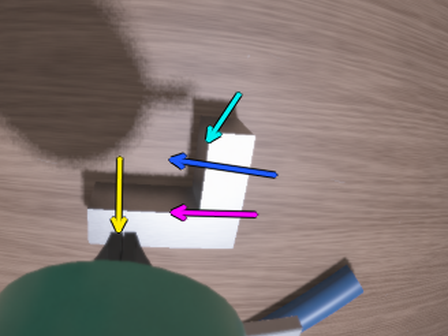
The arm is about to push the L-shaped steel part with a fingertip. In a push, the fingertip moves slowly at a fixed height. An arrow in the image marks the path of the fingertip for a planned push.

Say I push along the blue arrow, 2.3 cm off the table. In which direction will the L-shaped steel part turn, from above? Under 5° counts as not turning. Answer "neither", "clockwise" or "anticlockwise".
anticlockwise

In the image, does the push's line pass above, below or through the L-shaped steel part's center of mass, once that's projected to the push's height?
Above it

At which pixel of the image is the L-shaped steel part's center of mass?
(182, 197)

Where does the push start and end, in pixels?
From (274, 175) to (172, 159)
